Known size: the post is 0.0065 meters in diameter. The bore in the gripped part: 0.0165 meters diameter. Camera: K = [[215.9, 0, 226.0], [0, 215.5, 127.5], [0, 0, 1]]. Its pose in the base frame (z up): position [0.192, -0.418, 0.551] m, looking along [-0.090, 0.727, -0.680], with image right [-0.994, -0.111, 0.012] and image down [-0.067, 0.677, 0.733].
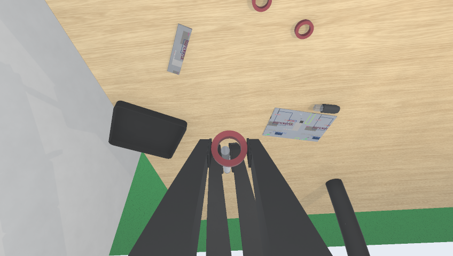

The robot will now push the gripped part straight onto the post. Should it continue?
Yes. It's lined up and straight, so slide it straight on.
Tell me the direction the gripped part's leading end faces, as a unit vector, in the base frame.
[-0.12, 0.89, -0.43]
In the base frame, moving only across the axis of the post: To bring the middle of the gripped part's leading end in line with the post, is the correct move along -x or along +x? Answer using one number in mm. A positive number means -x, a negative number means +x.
-2.8
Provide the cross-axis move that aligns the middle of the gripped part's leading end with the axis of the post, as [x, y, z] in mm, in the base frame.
[2.8, 0.4, 0.1]
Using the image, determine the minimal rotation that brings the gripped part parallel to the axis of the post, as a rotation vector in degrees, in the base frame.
[0, 0, 0]
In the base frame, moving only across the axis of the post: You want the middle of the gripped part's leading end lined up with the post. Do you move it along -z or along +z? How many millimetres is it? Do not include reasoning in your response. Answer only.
0.1 mm +z
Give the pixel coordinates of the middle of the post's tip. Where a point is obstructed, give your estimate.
(225, 150)
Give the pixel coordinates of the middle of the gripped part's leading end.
(229, 149)
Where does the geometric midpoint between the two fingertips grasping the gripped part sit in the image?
(229, 144)
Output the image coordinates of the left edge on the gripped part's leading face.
(211, 149)
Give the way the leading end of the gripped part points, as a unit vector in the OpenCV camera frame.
[0.01, 0.29, 0.96]
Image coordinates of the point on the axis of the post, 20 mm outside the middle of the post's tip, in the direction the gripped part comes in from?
(224, 144)
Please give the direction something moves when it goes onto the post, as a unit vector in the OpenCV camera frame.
[0.01, 0.29, 0.96]
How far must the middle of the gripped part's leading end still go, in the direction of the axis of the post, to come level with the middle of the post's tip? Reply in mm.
Unclear from nearly end-on: probably 0 to 7 mm. A side view would help.
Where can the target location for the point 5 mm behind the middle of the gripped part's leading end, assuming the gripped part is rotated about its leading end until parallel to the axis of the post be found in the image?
(229, 148)
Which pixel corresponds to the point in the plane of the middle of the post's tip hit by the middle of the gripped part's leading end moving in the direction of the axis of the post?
(229, 150)
